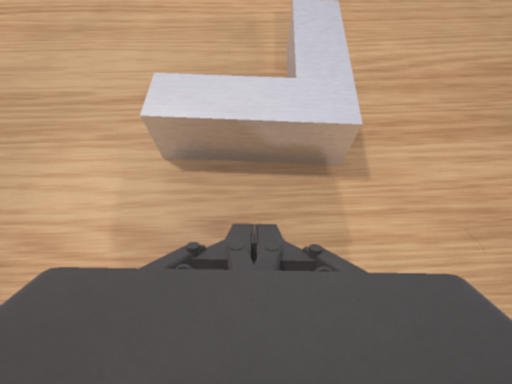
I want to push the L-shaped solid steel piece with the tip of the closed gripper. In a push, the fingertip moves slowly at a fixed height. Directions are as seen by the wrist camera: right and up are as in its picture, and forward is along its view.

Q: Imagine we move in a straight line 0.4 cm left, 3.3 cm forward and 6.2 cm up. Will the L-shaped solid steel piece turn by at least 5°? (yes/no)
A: yes

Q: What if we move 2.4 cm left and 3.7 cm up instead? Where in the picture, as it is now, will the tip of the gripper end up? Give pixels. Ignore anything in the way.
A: (200, 151)
